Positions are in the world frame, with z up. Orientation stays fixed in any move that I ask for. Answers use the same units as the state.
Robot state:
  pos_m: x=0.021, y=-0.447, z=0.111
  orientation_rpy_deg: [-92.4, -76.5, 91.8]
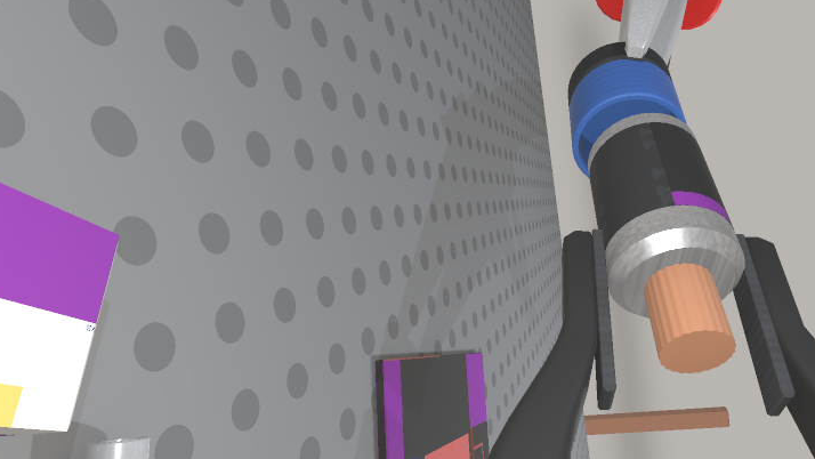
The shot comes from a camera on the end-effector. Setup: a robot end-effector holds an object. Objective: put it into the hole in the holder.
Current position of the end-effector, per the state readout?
x=0.021, y=-0.447, z=0.111
